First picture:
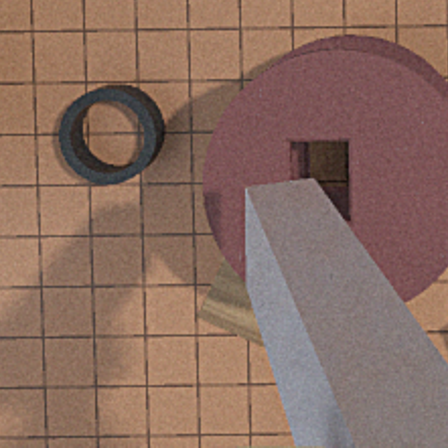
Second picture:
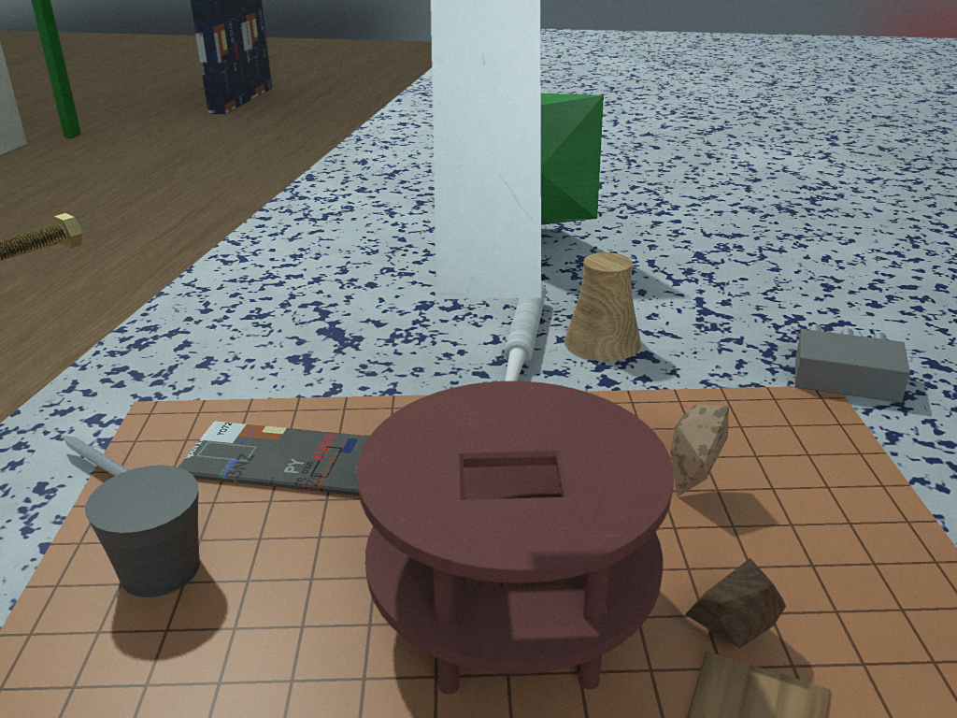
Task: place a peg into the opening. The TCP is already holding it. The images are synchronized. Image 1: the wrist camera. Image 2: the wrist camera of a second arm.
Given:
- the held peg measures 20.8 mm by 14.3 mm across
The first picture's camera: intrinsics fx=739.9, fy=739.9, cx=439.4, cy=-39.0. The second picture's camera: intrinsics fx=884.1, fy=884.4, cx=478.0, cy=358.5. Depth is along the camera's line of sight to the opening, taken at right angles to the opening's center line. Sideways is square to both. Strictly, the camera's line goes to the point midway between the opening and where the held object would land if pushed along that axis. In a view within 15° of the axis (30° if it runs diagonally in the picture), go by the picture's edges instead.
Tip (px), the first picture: (280, 231)
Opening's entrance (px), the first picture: (319, 183)
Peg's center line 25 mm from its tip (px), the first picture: (305, 283)
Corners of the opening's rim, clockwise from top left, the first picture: (289, 142), (347, 141), (349, 223), (291, 224)
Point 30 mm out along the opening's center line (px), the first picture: (298, 226)
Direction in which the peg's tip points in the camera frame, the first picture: [-0.38, -0.04, 0.92]
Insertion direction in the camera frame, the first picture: [0.00, -0.04, 1.00]
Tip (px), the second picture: (488, 296)
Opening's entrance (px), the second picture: (512, 474)
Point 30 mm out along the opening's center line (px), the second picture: (513, 361)
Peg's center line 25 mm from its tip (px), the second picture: (486, 173)
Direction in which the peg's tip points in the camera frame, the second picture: [0.01, 0.99, 0.12]
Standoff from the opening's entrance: 45.9 mm
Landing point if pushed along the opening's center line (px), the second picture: (488, 476)
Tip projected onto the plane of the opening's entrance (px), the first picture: (316, 163)

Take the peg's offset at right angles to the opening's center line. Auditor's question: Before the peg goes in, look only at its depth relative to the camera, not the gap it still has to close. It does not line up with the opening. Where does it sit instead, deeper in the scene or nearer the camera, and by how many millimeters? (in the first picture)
Nearer the camera, 4.5 mm

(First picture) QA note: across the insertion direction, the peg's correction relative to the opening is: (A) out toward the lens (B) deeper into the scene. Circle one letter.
B

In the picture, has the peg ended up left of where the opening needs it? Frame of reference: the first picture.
Yes

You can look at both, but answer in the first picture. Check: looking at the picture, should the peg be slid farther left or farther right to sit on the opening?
Farther right
